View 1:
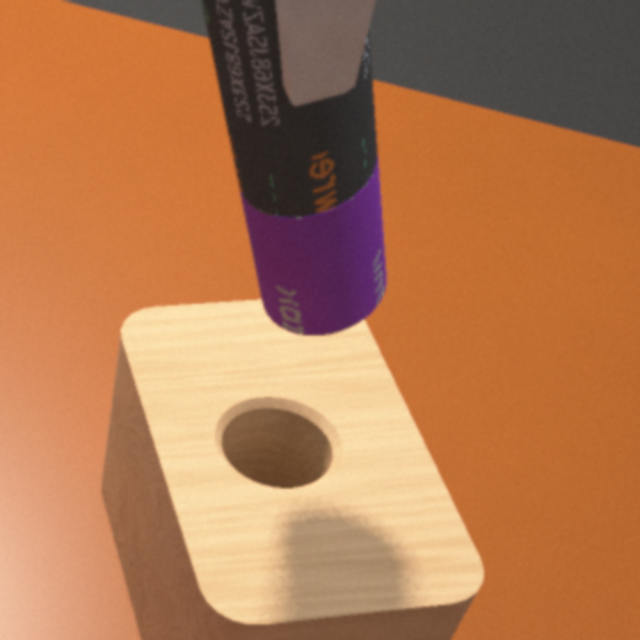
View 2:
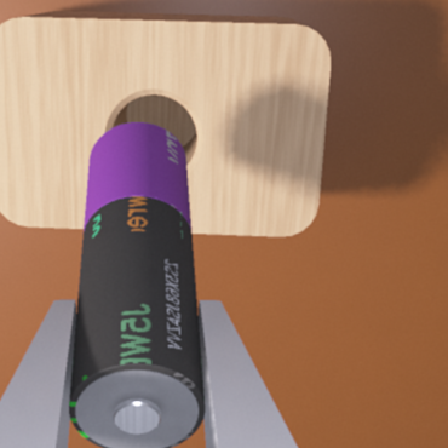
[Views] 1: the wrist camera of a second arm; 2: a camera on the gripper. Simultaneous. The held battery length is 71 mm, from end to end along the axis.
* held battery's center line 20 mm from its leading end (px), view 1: (311, 199)
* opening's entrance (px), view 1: (278, 441)
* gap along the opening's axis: 34.7 mm
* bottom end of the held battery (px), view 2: (138, 164)
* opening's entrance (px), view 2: (153, 139)
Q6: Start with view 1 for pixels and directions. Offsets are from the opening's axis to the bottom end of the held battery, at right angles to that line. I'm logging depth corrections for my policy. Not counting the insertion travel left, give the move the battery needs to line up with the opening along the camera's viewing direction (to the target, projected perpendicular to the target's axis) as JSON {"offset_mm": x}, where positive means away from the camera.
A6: {"offset_mm": -1.2}
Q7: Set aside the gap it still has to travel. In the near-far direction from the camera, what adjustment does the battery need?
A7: Move it nearer the camera.
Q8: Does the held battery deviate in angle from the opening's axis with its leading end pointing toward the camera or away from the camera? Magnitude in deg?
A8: 15 degrees away
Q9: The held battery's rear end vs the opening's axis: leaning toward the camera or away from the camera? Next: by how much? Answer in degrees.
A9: 15 degrees toward
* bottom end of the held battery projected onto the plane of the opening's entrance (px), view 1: (280, 437)
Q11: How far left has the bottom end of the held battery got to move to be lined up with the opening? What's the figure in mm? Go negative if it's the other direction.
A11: +0.1
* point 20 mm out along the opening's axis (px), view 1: (302, 360)
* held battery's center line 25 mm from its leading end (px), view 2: (137, 234)
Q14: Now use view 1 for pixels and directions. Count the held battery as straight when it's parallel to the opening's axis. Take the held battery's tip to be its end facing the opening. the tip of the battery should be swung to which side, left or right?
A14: left
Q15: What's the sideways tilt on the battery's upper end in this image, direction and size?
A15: Left, 16°
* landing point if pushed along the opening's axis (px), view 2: (149, 136)
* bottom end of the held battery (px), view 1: (323, 288)
